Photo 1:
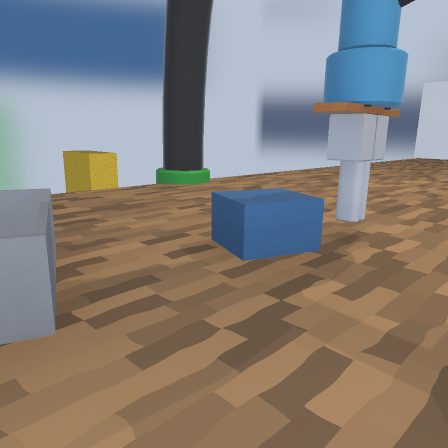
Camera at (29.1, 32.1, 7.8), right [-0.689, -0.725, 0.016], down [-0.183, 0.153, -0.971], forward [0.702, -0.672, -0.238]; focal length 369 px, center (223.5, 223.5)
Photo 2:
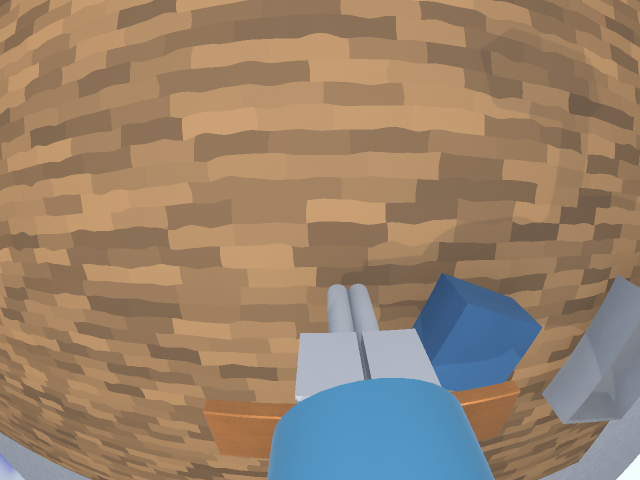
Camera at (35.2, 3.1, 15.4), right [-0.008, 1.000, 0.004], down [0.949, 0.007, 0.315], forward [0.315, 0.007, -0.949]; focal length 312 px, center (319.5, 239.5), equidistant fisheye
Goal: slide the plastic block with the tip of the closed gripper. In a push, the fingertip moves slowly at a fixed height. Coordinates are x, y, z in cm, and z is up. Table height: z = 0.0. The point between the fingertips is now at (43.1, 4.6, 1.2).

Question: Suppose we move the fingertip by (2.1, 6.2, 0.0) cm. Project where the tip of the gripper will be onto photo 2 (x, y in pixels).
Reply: (449, 327)

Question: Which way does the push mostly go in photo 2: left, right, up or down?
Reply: right

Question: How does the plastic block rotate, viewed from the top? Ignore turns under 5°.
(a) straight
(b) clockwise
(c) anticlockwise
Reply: a

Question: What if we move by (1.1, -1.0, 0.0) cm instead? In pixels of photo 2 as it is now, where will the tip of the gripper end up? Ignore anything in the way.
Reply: (326, 317)
